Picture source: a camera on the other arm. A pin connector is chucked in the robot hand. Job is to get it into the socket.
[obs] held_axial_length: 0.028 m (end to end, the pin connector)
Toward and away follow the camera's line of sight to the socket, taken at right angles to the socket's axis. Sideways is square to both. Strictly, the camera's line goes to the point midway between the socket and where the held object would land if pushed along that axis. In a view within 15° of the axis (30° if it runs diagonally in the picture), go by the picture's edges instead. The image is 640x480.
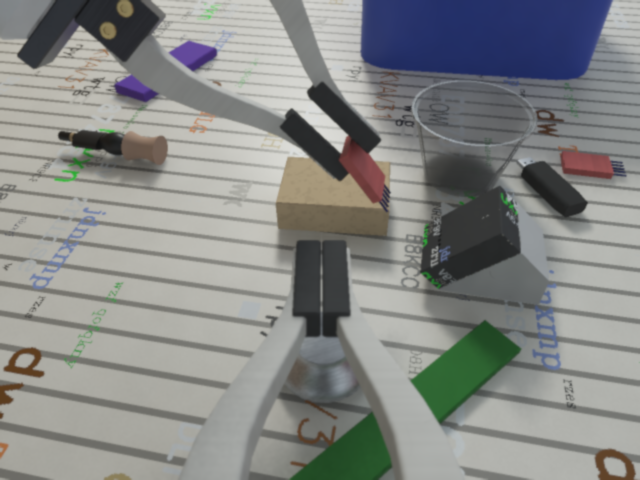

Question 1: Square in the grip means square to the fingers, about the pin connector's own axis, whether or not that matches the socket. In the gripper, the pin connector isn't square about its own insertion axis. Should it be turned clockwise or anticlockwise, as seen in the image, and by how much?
anticlockwise, 25°
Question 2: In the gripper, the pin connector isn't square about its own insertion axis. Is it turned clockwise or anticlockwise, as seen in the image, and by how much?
clockwise, 25°
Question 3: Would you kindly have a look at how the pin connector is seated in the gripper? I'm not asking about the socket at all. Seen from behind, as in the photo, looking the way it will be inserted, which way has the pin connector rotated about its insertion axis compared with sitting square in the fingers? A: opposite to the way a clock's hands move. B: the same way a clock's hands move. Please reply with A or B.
B
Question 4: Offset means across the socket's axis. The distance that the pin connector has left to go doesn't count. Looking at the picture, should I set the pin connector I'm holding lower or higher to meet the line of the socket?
higher
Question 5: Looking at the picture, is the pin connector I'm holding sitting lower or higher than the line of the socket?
lower
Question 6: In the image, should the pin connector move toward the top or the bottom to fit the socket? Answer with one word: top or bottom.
top
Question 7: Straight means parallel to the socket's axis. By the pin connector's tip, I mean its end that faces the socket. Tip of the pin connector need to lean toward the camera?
Yes
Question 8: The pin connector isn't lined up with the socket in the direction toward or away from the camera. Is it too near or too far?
Too far
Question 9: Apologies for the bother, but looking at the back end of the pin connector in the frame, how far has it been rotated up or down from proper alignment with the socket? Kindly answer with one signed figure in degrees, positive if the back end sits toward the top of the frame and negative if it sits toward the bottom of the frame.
+9°
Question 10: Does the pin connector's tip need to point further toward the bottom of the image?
No
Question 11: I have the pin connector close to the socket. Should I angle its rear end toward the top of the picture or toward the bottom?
Bottom
